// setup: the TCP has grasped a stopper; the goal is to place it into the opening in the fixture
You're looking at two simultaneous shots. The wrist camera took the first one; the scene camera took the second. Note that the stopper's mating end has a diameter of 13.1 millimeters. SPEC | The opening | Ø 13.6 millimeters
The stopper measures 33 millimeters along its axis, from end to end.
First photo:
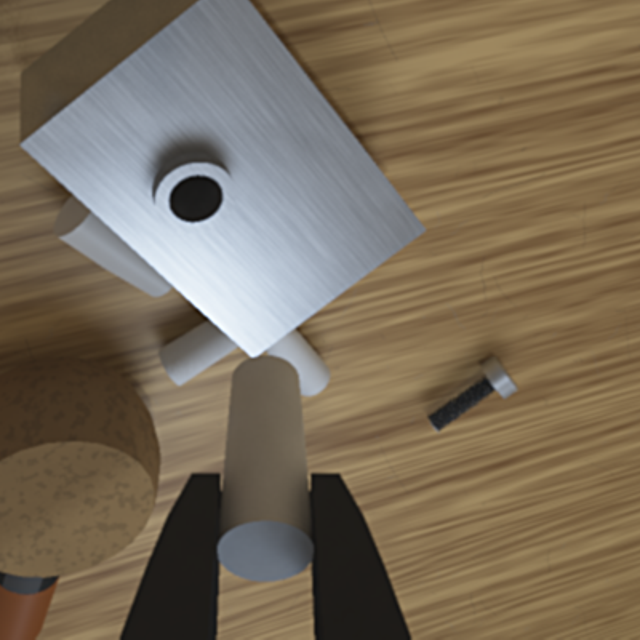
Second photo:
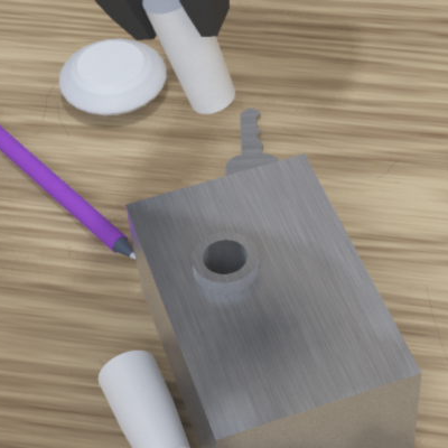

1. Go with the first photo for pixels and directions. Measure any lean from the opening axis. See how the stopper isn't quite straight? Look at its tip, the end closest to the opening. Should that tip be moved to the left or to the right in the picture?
Left
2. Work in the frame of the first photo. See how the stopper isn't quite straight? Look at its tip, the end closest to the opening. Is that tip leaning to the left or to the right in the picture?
Right
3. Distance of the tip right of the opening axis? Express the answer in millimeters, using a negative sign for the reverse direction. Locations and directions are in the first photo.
+1.2
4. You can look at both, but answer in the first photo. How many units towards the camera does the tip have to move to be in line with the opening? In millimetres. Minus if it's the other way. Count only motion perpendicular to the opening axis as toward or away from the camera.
-0.1
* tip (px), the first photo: [265, 380]
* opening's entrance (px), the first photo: [196, 199]
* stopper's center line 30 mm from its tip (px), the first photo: [265, 530]
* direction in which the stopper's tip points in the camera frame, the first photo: [0.00, -0.51, 0.86]
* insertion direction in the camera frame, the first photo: [-0.24, -0.46, 0.85]
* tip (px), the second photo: [213, 97]
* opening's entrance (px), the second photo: [225, 256]
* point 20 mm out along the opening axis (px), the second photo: [220, 212]
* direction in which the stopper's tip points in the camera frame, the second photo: [0.28, 0.64, 0.72]
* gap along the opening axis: 64.6 mm
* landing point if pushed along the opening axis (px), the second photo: [229, 256]
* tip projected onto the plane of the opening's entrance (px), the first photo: [200, 197]
